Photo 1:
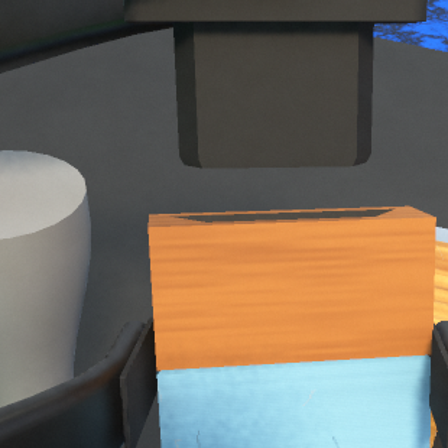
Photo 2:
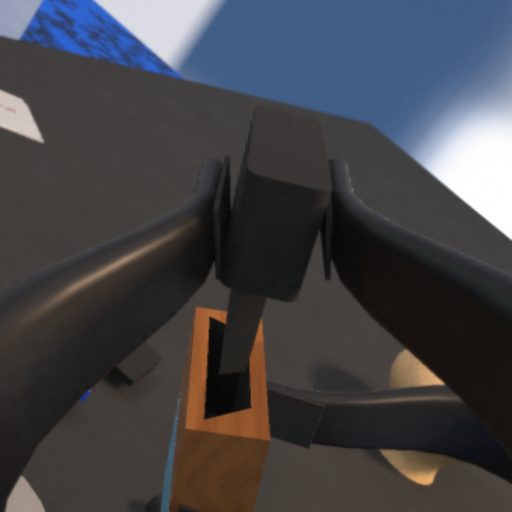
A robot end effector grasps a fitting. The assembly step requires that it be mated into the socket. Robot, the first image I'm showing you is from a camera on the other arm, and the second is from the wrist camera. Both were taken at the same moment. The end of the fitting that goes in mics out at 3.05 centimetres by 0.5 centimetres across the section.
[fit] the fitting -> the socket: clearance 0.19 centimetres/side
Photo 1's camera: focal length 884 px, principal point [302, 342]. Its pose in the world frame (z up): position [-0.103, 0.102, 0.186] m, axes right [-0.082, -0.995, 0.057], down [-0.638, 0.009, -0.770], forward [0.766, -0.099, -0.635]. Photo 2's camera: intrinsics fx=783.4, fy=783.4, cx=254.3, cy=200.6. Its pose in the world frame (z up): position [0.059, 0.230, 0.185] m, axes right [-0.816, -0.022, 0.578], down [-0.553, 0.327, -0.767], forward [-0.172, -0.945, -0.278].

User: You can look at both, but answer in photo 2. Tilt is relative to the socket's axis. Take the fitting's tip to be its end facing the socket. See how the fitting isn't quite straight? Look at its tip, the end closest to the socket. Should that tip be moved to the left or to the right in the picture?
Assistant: Right
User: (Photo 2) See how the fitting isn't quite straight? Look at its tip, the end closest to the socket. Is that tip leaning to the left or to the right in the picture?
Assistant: Left
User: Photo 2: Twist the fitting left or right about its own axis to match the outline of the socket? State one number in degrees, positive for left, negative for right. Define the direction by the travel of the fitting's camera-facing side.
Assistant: -4
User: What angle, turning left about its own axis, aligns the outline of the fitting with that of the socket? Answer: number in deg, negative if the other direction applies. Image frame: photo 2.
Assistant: -4
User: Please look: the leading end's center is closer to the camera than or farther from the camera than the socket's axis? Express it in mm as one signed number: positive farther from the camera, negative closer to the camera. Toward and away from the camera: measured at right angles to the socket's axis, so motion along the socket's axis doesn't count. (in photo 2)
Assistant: -1.6
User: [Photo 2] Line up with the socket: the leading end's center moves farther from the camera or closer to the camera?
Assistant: farther
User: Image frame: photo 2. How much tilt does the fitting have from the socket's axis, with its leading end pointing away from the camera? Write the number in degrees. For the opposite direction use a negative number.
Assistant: -1
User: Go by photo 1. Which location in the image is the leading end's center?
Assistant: [277, 165]
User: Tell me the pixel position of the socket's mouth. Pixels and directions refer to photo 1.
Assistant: [288, 215]
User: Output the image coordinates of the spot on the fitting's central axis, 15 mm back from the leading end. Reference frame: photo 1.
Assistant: [276, 65]
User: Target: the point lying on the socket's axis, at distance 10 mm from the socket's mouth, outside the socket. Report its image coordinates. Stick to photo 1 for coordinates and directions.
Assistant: [287, 151]
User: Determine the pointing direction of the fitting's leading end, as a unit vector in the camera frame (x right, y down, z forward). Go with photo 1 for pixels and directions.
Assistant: [0.00, 0.95, 0.31]
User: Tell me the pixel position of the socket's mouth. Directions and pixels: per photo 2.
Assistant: [228, 365]
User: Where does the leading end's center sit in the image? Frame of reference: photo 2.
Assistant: [235, 336]
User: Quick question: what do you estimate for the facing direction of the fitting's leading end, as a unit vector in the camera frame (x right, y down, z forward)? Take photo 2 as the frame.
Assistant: [-0.24, 0.91, 0.35]
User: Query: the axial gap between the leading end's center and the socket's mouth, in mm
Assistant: 7.9
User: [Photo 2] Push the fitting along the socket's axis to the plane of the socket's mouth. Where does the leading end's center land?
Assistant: [228, 370]
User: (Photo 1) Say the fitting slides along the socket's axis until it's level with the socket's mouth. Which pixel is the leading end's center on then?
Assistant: [278, 216]
